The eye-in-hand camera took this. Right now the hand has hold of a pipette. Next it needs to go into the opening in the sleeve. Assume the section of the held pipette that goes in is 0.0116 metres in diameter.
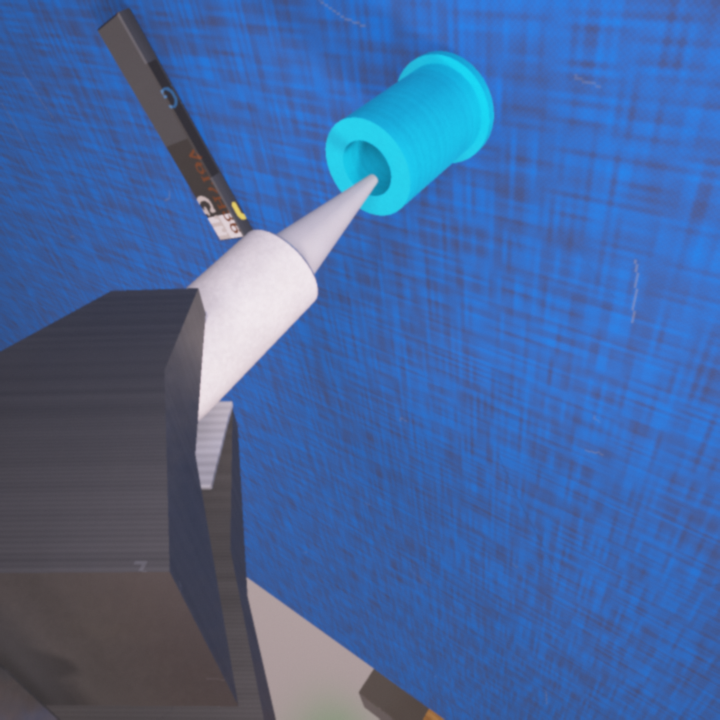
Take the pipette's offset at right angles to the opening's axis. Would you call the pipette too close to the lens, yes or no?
Yes
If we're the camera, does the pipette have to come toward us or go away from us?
away from us
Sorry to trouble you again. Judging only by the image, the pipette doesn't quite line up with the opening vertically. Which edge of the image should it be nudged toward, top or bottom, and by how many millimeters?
Top, 2.6 mm
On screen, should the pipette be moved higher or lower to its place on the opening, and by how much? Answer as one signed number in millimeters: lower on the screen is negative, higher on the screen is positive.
+2.6 mm
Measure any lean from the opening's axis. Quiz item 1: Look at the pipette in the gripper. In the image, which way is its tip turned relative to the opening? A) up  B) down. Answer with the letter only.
A
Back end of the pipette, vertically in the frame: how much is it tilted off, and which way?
4.1°, down
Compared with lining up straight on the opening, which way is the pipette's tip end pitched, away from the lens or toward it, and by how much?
Toward the lens, 4.1°
